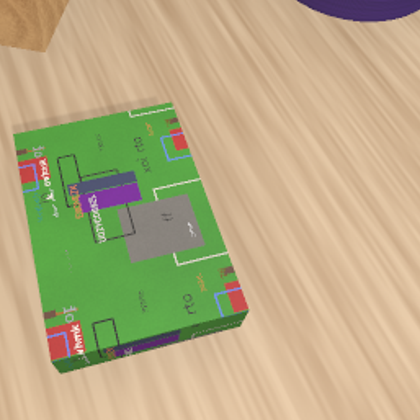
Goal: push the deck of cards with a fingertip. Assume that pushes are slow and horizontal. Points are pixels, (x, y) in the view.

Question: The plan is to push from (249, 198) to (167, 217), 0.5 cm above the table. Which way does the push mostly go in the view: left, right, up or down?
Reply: left

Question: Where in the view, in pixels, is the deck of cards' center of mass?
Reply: (121, 225)

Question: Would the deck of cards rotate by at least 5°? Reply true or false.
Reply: false
